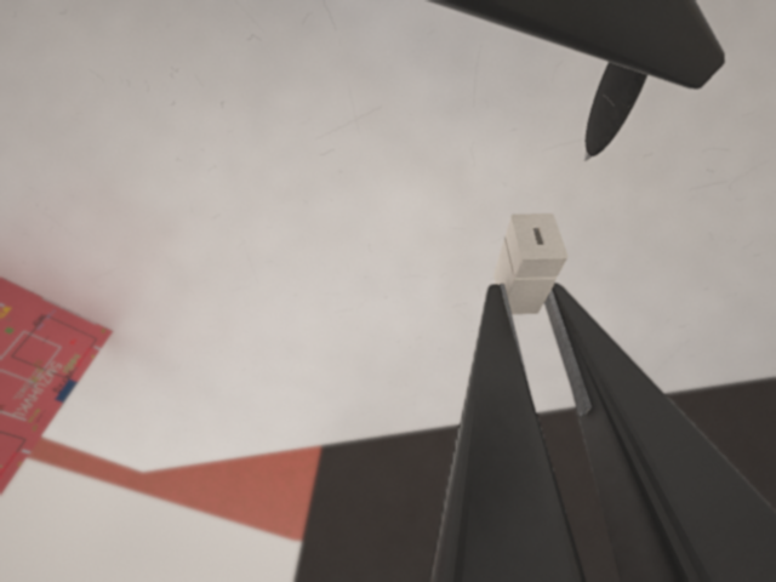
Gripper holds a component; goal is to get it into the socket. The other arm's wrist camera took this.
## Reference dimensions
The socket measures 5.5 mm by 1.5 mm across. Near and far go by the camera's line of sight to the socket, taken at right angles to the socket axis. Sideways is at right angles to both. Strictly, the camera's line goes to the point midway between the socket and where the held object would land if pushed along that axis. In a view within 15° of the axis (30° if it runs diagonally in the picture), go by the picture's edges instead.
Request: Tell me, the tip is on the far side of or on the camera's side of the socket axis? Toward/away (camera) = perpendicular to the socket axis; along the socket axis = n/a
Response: far side

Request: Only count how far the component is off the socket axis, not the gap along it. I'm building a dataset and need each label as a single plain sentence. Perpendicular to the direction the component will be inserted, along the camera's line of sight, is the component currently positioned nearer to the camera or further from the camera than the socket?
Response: It is positioned further from the camera.

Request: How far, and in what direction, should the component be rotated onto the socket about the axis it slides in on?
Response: 18 degrees counterclockwise

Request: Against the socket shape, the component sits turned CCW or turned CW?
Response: CW

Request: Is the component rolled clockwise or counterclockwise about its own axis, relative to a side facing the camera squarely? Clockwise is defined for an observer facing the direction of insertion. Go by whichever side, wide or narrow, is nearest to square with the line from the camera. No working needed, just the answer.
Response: counterclockwise

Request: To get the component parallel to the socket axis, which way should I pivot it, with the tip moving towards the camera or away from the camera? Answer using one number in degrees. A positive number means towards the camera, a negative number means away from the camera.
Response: 17

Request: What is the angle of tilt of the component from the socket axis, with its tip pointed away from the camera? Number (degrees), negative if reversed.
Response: 17

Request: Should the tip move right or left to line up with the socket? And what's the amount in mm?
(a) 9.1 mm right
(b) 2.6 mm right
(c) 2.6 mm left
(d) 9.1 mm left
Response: c

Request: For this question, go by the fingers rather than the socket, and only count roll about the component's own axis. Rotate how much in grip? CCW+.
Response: +20°

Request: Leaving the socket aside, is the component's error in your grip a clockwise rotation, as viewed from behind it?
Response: Yes
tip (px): [585, 156]
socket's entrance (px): [538, 235]
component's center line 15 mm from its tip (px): [617, 90]
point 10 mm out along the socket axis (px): [551, 202]
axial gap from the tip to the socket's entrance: 21.0 mm
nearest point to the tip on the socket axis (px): [569, 156]
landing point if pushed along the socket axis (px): [551, 234]
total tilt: 17°
